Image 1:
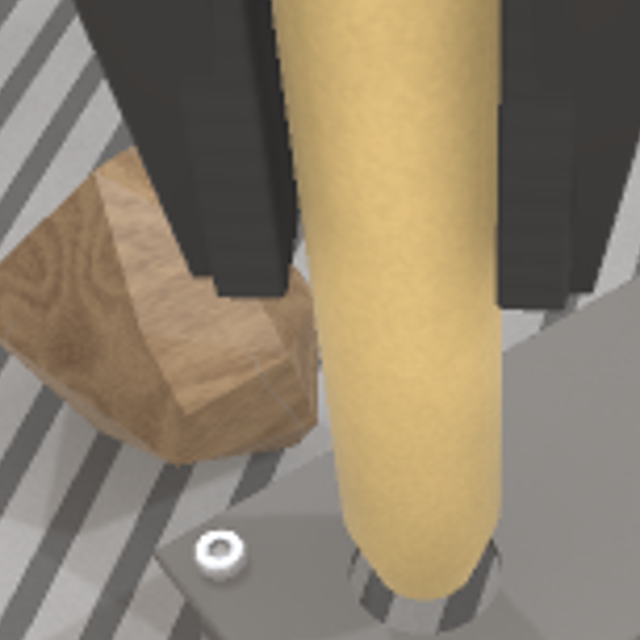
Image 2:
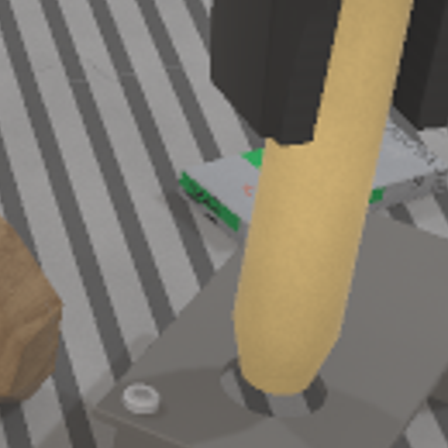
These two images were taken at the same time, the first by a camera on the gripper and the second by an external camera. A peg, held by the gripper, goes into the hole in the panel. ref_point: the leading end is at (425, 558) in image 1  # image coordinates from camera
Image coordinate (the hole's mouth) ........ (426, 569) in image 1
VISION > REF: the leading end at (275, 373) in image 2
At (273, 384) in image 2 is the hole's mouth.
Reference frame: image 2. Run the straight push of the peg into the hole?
Yes. It's lined up and straight, so push it straight in.
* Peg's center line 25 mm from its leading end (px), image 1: (415, 408)
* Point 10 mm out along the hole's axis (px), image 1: (423, 515)
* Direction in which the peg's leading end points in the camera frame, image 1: [-0.01, 0.54, 0.84]
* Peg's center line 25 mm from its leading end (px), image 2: (303, 239)
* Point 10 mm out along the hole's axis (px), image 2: (284, 332)
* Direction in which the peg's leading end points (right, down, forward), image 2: [-0.07, 0.84, 0.55]
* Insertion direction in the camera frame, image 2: [-0.07, 0.84, 0.54]
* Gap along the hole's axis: 2.2 mm
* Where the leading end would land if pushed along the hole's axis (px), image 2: (273, 384)
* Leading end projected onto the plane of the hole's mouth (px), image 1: (425, 569)
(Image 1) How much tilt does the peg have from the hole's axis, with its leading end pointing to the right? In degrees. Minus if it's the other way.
0
